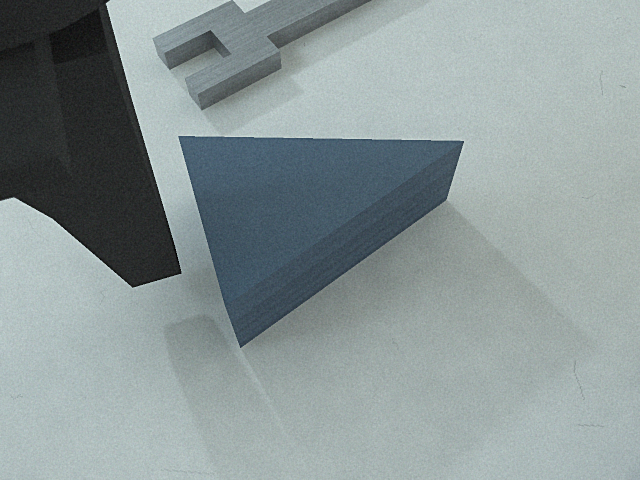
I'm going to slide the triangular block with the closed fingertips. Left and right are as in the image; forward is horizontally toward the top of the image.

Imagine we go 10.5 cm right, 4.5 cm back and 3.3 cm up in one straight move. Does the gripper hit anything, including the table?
Yes
